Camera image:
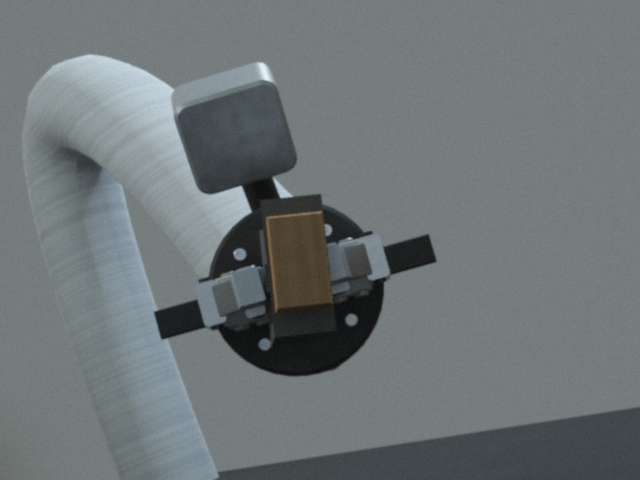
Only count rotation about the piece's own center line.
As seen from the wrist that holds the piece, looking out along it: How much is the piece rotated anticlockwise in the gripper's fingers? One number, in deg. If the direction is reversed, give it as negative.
+9

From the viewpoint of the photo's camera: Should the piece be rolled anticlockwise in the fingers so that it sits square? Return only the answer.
yes
